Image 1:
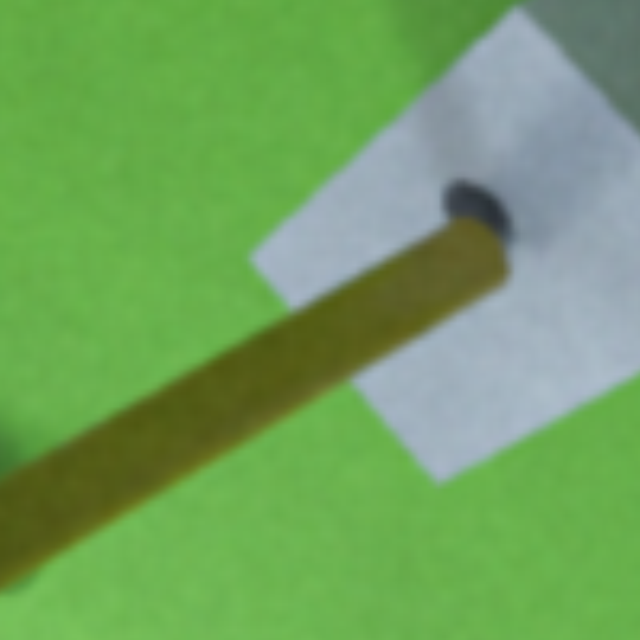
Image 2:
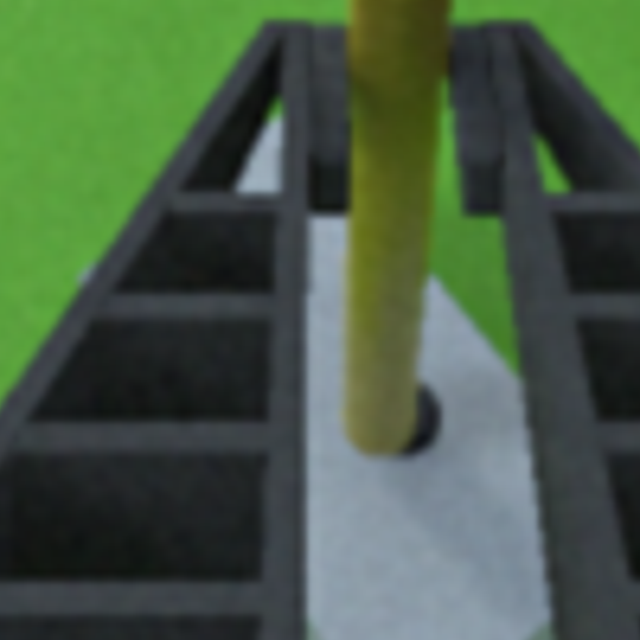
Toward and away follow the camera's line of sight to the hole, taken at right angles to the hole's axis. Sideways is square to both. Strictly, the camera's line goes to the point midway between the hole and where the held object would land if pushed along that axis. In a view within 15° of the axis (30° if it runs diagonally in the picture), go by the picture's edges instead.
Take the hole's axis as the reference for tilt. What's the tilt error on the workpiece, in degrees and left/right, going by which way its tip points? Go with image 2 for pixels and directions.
7° left

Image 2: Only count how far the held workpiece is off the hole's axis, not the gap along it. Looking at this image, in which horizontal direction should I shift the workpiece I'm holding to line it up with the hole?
To the right.

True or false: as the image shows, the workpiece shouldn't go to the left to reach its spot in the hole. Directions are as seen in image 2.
True

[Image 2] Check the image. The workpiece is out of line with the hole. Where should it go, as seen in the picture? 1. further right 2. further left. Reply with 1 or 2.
1
